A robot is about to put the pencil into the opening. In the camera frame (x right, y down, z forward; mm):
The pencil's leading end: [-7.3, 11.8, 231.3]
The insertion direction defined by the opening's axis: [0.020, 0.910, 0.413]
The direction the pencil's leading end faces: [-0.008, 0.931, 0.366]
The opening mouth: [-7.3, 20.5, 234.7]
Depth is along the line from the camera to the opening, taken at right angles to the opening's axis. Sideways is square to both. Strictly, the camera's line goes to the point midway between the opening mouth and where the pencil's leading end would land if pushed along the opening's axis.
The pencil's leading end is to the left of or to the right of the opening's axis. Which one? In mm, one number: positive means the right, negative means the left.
0.2
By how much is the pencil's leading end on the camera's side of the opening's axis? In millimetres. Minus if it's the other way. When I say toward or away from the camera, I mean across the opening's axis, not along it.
-0.5
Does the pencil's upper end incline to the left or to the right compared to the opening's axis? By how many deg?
Right, 2°
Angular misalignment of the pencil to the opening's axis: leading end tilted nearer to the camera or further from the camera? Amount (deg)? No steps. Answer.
Nearer, 3°
